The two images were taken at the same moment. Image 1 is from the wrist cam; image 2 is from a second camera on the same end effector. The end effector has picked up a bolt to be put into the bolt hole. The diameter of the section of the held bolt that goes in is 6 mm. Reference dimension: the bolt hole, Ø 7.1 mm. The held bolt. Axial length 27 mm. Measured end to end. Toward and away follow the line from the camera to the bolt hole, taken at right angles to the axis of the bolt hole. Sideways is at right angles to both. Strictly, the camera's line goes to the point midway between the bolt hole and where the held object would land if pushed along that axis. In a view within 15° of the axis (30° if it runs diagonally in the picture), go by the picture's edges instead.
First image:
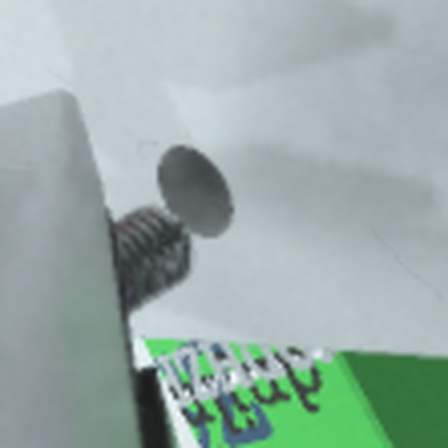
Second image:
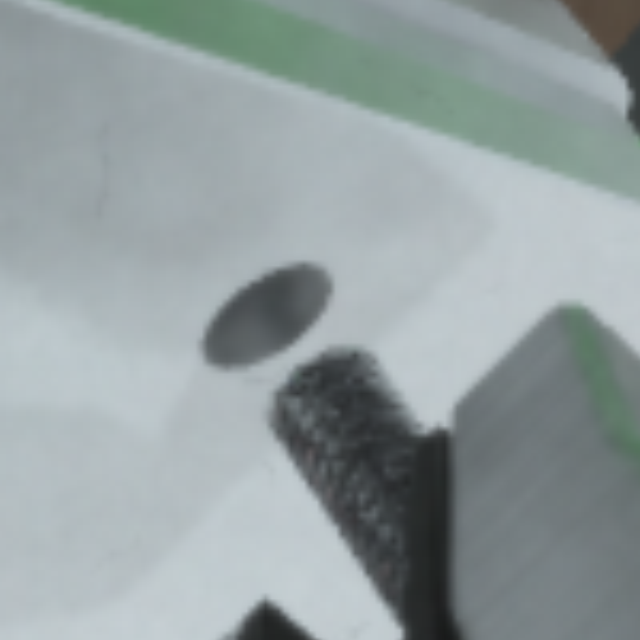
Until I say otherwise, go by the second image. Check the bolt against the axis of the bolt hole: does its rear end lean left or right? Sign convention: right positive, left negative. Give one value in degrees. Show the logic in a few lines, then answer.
Tip at [319, 386]
10 mm back along its center line: [429, 552]
If it were straight, that would be at [435, 549]
The difference has a component of 6.0 px left
At about 22.71 px/mm, that's 6.0 / 22.71 = 0.3 mm
Its rear end leans asin(0.3 / 10) = 2° that way, so its tip points right
Final answer: -2

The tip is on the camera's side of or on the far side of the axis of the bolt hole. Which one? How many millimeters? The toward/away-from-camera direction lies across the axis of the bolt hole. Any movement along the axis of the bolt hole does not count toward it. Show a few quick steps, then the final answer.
The second image: tip at [319, 386], bolt hole at [267, 317]
The first image: tip at [165, 242], bolt hole at [194, 192]
Let g be the gap along the axis, d the offset away from the second image's camera, and s the offset to the right in the second image
s ≈ 0.1 mm
In the second image it looks 3.9 mm out along the axis: 0.87 g + 0.5 d = 3.9
In the first image it looks 1.9 mm across the axis (down is positive): -0.69 d + 0.72 s = 1.9
Solving: g = 6.0 mm, d = -2.6 mm
Final answer: 2.6 mm to the camera's side
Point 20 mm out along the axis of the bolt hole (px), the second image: [494, 637]
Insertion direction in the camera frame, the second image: [-0.53, -0.72, 0.45]
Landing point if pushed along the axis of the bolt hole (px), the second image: [253, 292]
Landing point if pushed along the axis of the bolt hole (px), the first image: [223, 207]
